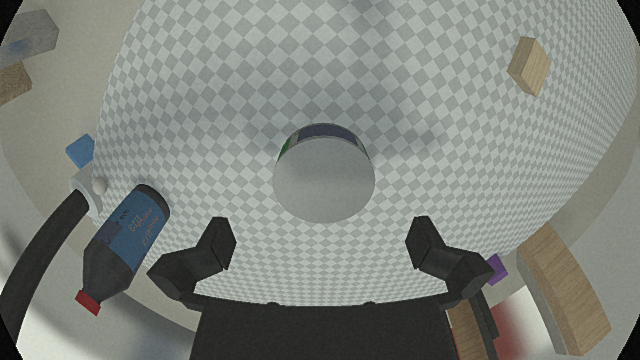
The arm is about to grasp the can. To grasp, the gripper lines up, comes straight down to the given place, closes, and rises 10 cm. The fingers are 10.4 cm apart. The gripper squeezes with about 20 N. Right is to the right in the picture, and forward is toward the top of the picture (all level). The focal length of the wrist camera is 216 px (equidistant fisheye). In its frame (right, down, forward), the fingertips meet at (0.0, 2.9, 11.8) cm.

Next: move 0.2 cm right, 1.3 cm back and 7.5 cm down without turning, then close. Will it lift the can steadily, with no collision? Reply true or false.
true

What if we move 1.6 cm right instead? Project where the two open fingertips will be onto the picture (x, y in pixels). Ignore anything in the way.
(257, 231) and (431, 227)

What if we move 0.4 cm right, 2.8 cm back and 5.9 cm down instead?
(264, 203) and (383, 202)

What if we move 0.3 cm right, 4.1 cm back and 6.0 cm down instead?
(266, 214) and (380, 213)

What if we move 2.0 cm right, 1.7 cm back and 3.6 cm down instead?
(277, 212) and (412, 210)
